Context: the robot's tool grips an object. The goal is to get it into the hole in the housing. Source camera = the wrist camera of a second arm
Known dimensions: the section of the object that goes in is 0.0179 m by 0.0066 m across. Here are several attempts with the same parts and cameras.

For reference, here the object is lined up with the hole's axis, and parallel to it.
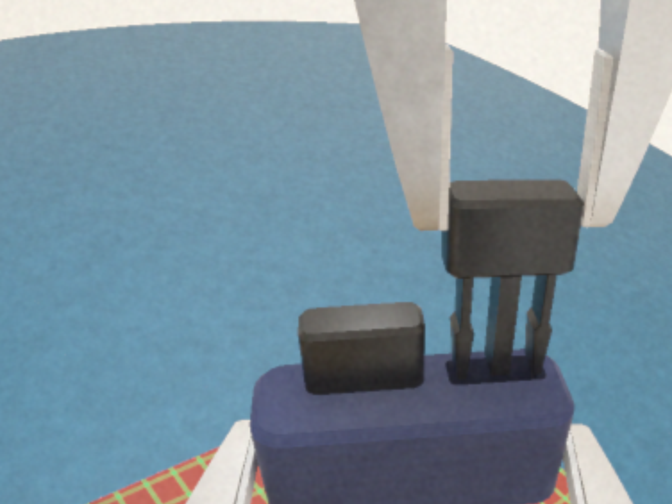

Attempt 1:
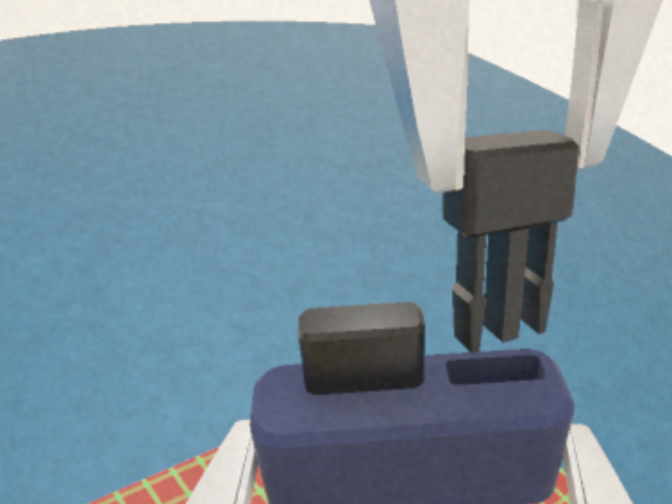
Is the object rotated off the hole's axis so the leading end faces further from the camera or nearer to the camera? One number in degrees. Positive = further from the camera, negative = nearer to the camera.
-5

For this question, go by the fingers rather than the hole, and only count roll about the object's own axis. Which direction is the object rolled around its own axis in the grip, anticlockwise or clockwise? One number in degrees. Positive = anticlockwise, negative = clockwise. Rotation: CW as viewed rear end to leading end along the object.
0
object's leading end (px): [500, 333]
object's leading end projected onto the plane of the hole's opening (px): [496, 368]
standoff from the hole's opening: 0.83 cm

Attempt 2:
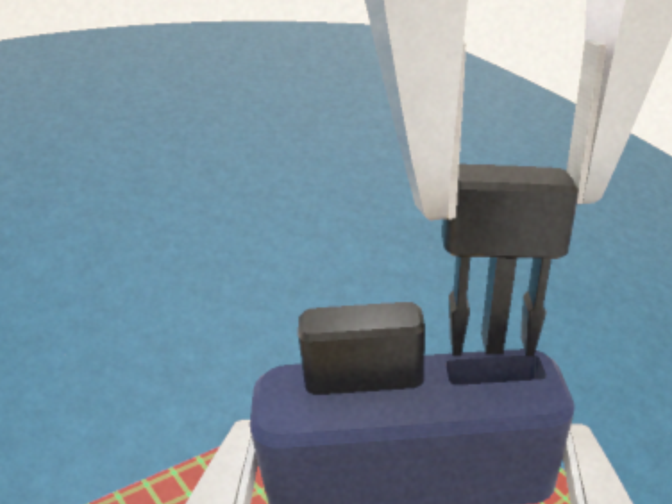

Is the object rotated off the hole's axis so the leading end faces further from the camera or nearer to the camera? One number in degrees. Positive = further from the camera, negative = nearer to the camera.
0

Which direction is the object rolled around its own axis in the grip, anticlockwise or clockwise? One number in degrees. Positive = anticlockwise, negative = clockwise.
-17
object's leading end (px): [491, 346]
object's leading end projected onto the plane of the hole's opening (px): [491, 350]
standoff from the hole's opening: 0.12 cm
